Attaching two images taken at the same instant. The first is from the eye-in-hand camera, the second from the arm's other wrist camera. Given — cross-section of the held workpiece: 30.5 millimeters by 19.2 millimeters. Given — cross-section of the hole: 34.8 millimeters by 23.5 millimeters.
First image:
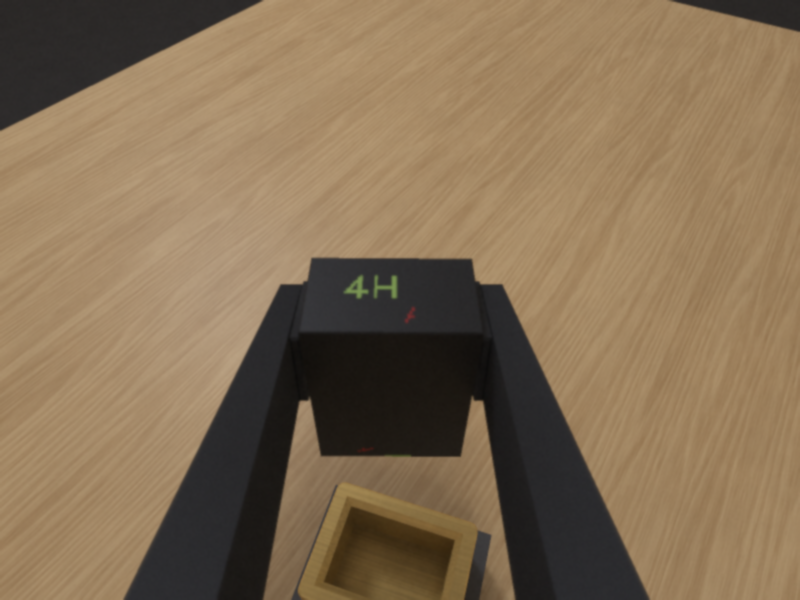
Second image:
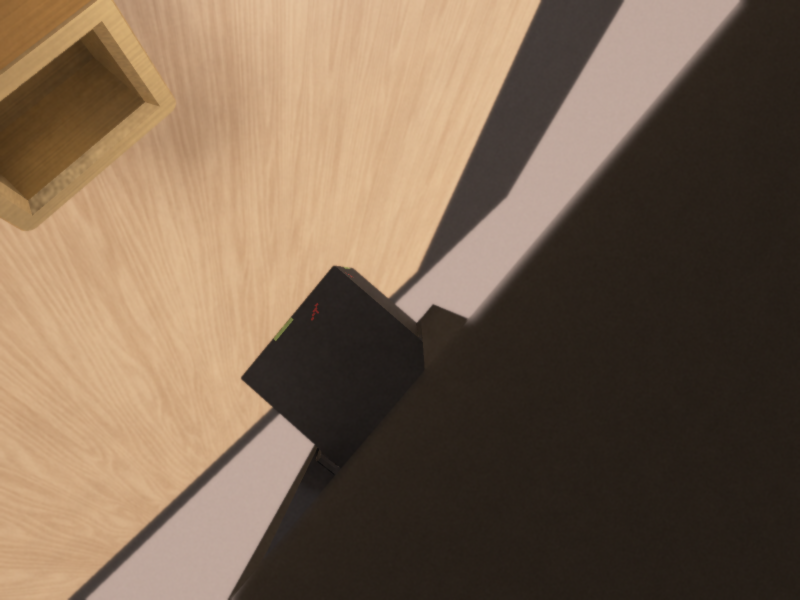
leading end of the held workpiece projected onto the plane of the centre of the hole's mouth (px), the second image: (114, 150)

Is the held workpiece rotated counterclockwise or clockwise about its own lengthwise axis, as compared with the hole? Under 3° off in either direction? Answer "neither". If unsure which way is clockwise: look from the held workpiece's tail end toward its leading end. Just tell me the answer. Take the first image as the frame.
counterclockwise
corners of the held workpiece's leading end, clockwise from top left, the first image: (328, 385), (454, 385), (460, 457), (320, 457)

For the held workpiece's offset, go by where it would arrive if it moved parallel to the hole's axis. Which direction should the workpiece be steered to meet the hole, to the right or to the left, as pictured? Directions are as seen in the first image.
It should be steered to the left.

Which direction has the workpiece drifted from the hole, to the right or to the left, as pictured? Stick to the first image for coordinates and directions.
It has drifted to the right.
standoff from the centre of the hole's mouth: 62.3 mm

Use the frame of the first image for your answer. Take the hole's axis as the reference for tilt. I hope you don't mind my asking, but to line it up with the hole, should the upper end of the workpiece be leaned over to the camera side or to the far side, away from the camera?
Camera side

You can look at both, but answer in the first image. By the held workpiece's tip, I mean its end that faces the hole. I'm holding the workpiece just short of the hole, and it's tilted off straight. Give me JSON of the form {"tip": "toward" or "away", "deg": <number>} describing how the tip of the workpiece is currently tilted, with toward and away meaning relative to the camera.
{"tip": "toward", "deg": 6.2}
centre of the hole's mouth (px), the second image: (64, 126)
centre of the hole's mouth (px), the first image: (390, 558)
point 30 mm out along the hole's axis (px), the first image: (390, 530)
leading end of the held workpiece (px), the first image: (391, 419)

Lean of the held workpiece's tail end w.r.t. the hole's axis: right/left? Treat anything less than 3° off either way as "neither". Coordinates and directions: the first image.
neither
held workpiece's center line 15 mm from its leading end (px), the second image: (350, 363)

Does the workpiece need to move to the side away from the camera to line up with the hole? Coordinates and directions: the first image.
No

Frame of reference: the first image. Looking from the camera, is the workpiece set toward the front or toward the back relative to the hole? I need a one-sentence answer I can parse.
It is set toward the back.
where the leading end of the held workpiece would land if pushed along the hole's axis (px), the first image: (392, 506)
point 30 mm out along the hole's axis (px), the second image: (158, 213)
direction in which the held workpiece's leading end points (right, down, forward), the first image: [-0.01, 0.71, 0.71]
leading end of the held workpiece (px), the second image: (299, 318)
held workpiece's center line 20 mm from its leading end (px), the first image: (391, 365)
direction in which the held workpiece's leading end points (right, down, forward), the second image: [-0.76, -0.65, 0.06]

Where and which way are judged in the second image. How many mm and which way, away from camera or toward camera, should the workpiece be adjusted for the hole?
15.0 mm toward the camera.

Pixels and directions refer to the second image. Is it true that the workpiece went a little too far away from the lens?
Yes
